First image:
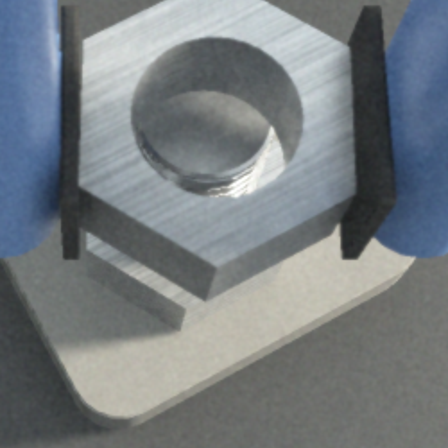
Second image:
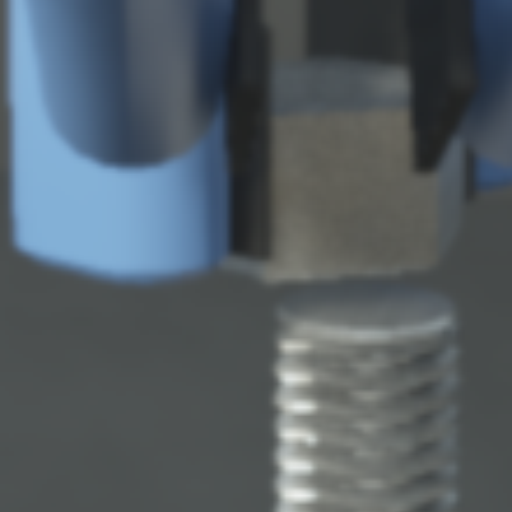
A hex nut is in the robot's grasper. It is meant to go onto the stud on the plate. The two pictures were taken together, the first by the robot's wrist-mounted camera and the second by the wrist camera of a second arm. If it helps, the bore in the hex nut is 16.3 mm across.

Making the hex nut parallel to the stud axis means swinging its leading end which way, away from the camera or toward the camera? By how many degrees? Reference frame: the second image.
0°

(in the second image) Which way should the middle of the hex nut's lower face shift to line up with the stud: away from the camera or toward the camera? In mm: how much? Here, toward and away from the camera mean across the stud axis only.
Toward, 5.3 mm

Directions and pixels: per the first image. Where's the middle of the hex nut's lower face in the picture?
(205, 163)

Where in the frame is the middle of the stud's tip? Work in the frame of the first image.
(205, 110)

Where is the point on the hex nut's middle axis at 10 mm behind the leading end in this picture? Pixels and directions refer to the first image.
(213, 128)

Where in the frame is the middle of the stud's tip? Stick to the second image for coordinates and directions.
(367, 305)

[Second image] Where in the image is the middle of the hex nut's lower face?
(303, 238)

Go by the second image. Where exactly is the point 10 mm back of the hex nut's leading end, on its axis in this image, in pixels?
(303, 125)

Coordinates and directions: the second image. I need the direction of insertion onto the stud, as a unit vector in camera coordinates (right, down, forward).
[0.01, 0.99, 0.13]

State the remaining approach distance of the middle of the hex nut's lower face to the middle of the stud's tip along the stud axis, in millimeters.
4.4 mm

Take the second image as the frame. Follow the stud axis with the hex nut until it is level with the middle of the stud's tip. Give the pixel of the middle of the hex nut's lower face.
(303, 286)

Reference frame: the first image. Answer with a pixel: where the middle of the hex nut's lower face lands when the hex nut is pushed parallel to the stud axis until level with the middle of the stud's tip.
(202, 177)
